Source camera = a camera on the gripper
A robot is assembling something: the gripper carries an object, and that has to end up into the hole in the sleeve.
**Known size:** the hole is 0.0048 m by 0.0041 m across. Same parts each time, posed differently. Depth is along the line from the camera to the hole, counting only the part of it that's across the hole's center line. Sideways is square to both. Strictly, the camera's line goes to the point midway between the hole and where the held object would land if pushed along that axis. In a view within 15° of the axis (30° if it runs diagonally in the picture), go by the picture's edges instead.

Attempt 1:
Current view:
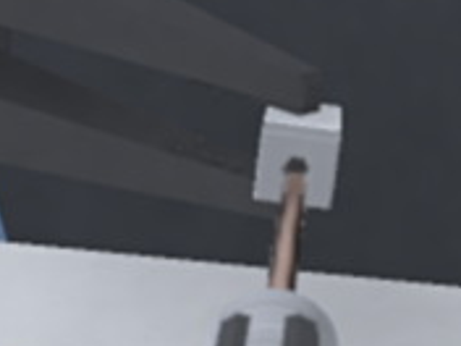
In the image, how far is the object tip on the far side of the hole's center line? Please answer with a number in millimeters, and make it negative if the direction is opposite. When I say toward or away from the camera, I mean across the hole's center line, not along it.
0.0
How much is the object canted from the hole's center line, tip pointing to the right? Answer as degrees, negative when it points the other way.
0.0

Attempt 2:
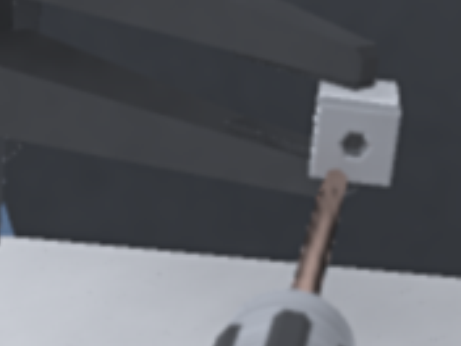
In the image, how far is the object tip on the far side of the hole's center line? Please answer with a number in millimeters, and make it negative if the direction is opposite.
5.6
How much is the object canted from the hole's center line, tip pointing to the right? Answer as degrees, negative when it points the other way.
4.6

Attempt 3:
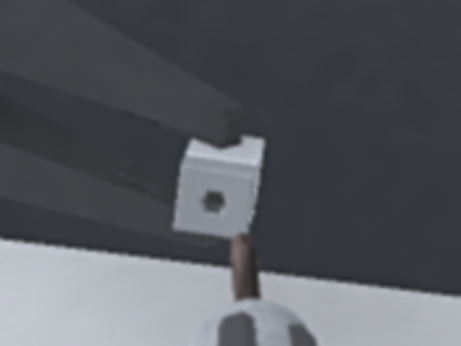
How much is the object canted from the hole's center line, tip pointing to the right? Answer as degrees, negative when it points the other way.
-3.7

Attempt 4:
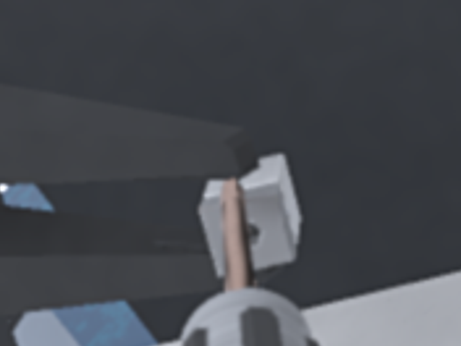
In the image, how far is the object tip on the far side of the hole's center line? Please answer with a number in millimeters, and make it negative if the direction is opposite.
-7.7
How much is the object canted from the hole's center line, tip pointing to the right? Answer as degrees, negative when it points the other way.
-6.6

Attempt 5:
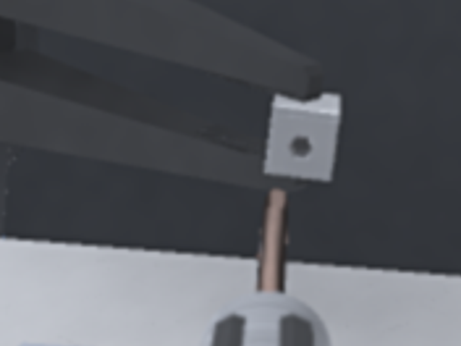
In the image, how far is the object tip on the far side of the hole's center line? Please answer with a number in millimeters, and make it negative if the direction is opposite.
-2.5
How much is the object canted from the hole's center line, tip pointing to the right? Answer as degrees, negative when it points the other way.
-1.3

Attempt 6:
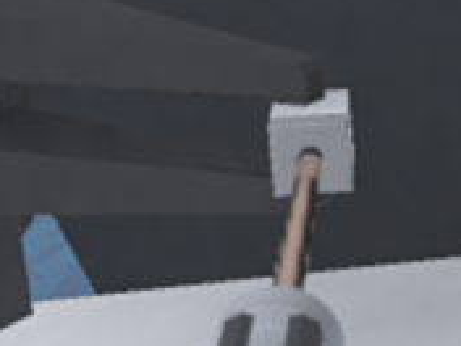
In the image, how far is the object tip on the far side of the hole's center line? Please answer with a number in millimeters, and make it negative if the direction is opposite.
-1.1
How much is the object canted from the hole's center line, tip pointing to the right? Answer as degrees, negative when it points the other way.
1.5

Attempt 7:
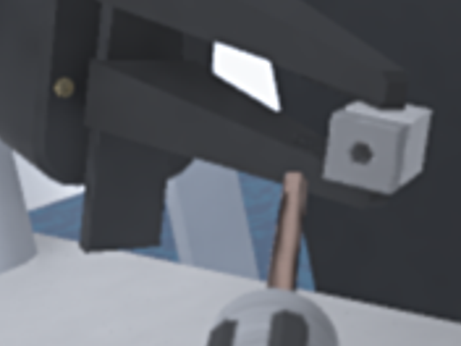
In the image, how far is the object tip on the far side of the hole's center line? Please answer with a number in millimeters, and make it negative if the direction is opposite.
2.2
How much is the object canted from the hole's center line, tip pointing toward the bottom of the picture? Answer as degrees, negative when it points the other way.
-14.9

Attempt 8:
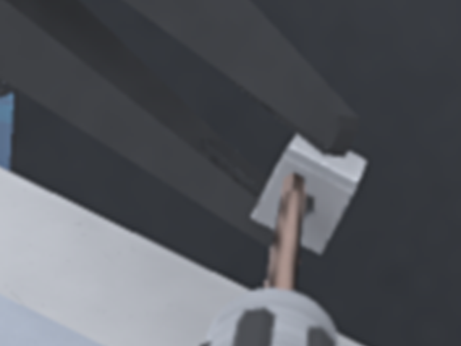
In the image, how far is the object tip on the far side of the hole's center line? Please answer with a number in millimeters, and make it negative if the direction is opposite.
-3.7
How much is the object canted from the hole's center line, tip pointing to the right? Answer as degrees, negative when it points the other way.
-7.3
